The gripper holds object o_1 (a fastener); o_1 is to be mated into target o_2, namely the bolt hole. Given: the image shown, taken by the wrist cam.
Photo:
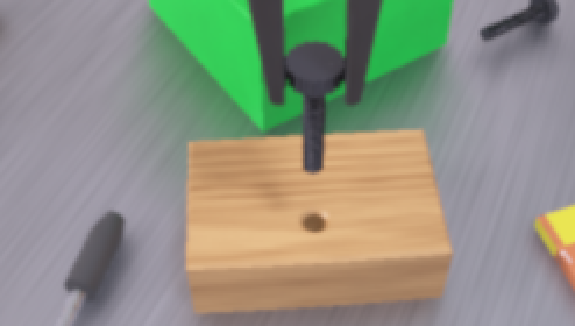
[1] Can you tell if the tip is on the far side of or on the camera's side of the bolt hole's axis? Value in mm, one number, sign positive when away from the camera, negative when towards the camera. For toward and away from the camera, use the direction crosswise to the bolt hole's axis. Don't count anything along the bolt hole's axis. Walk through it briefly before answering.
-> Tip at x=312, y=166, bolt hole at x=314, y=220
Gap along the axis ≈ 25.7 mm
Pushed straight in, it lands at x=311, y=234
Its miss has a component of 14.1 px towards the camera
Scale that way ≈ 3.16 px/mm
Offset = 14.1 / 3.16 = 4.5 mm
=> -4.5

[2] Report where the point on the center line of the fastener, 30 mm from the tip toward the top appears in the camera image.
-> x=314, y=70

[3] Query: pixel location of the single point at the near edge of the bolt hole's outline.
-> x=314, y=230

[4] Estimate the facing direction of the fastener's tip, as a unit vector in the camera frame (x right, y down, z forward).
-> [0.00, 0.67, 0.74]

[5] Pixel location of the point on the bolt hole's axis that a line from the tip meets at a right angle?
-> x=316, y=151

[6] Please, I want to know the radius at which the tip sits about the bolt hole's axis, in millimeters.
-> 4.5 mm
